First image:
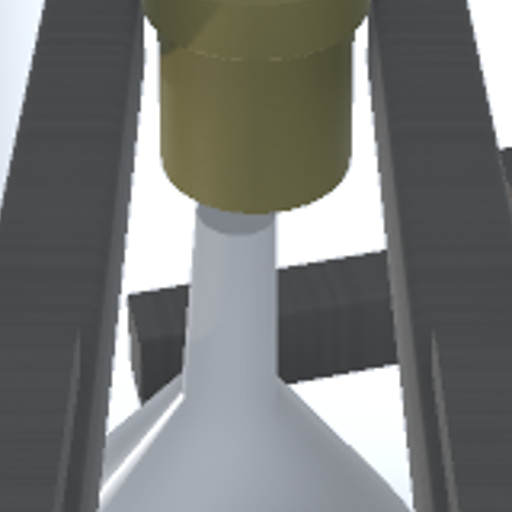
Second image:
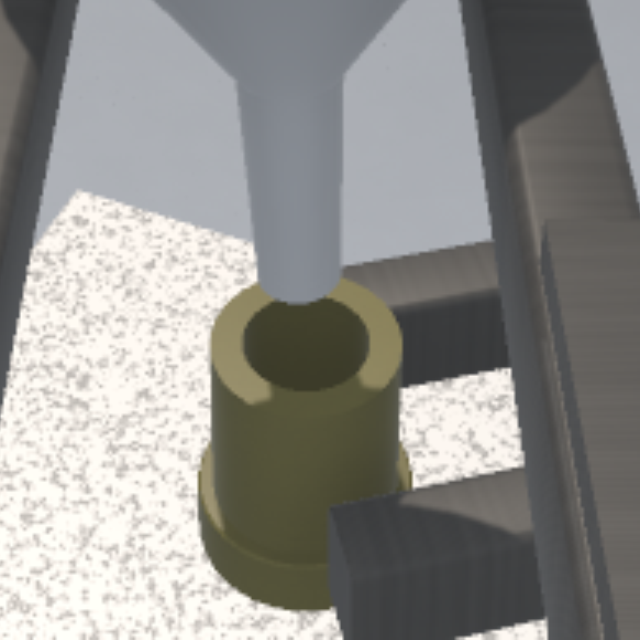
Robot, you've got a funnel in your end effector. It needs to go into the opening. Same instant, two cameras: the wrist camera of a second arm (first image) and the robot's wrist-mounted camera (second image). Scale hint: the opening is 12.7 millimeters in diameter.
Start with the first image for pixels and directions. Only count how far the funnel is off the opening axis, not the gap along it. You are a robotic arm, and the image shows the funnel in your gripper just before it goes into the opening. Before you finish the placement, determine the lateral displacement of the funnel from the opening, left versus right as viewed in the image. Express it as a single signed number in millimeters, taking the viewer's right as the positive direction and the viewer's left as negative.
-2.0 mm

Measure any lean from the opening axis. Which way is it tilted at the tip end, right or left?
right

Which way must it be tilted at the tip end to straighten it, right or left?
left

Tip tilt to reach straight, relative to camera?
2° away from the camera.

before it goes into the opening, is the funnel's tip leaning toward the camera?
yes

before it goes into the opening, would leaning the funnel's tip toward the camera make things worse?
yes
